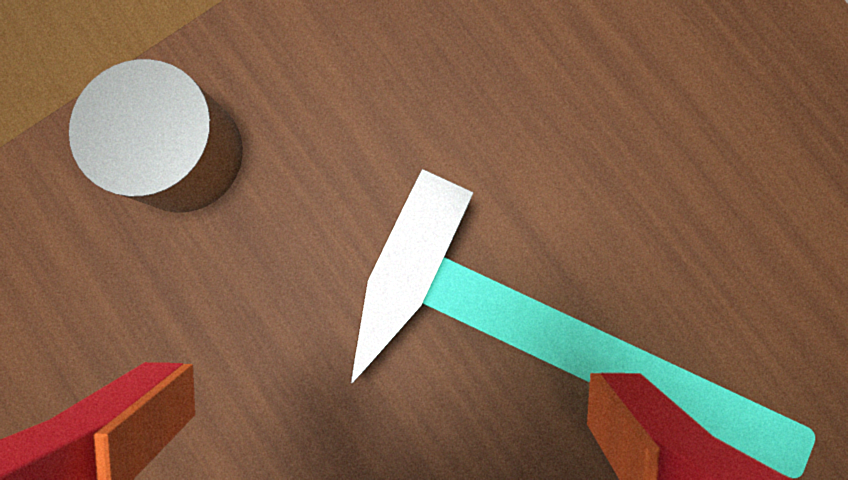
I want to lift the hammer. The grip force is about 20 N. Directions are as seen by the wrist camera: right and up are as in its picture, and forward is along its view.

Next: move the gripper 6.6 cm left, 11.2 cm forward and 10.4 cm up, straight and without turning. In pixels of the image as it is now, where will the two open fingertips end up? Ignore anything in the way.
(155, 91) and (364, 93)

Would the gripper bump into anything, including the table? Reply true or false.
true

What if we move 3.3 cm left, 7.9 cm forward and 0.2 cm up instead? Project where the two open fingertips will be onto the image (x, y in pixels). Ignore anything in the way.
(197, 327) and (440, 332)
